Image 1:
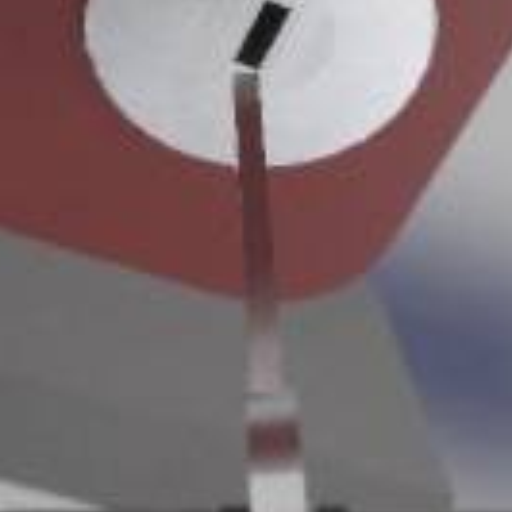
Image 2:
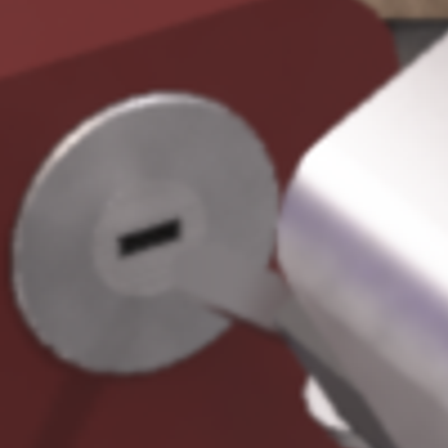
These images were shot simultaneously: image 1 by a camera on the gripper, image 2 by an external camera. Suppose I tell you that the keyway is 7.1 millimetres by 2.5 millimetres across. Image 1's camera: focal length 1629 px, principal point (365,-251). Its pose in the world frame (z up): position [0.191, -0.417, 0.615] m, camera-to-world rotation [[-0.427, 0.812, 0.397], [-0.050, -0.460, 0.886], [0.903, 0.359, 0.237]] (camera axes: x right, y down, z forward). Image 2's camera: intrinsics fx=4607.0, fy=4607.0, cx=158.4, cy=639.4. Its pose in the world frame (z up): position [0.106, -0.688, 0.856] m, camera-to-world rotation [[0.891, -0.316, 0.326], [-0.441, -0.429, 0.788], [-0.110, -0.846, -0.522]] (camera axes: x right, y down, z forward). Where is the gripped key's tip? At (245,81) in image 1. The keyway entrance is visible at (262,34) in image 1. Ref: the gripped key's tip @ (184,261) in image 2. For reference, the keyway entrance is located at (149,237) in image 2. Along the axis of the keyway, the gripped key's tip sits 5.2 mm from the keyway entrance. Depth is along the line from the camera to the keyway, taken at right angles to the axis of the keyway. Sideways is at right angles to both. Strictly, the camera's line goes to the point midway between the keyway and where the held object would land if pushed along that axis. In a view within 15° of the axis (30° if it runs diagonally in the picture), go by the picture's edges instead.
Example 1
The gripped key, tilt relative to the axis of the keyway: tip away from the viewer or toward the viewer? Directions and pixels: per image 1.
Toward
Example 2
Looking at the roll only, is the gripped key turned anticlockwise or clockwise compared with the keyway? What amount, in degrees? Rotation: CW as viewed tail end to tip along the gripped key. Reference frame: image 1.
25° anticlockwise
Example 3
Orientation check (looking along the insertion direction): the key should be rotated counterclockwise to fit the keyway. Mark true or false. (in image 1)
False
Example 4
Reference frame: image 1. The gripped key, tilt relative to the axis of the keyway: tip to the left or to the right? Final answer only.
Left
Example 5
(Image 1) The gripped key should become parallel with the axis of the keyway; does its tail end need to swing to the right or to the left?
Left
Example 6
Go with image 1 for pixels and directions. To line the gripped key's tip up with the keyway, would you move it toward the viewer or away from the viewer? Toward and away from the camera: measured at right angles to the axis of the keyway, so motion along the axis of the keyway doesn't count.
Toward
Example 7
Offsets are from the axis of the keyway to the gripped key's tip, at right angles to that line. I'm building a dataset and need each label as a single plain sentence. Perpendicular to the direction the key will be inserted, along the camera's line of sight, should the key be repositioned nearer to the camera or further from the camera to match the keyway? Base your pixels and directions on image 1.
It should be repositioned nearer to the camera.
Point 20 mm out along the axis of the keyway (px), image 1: (260,201)
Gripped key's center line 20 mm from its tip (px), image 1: (259,286)
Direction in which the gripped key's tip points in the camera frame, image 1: [-0.11, -0.58, 0.81]
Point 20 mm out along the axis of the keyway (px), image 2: (240,311)
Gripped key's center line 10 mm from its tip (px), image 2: (237,285)
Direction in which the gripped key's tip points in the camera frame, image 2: [-0.51, -0.30, 0.81]
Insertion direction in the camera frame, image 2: [-0.44, -0.43, 0.79]
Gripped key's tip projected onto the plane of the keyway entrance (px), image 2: (161,242)
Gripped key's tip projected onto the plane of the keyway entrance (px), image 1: (246,42)
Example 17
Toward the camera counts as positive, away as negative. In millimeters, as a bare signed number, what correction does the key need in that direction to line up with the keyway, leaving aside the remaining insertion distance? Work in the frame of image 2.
1.5
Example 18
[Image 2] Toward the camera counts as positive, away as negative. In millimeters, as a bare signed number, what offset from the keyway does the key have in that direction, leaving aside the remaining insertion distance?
-1.5
